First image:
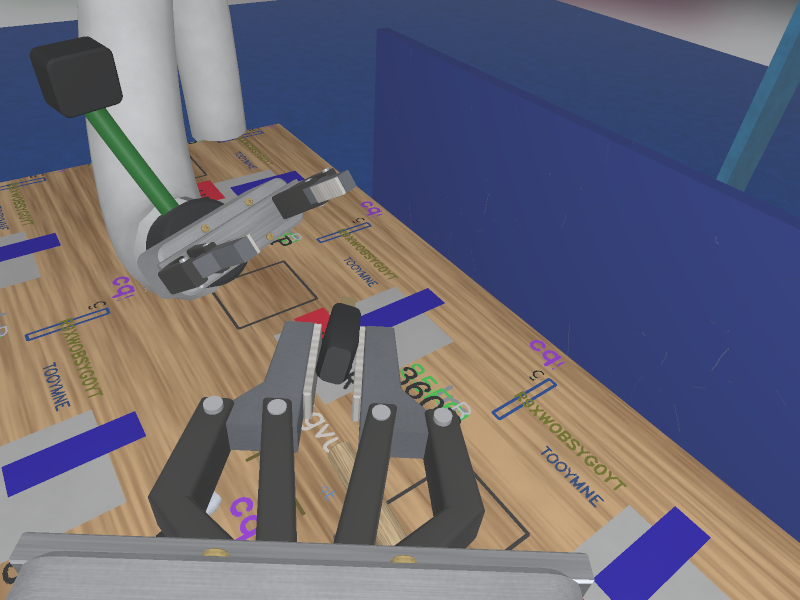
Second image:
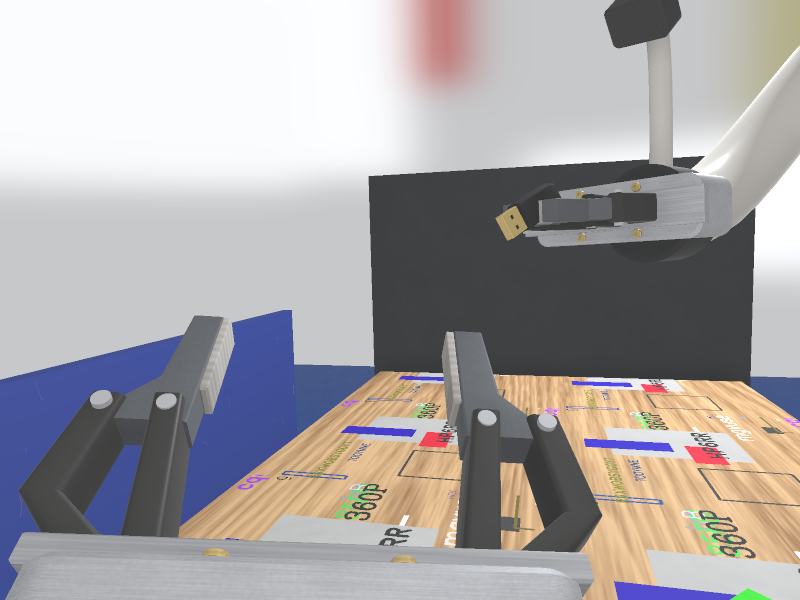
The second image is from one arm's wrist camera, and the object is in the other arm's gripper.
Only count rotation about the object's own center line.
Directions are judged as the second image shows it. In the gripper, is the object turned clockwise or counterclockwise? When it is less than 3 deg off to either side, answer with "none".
counterclockwise
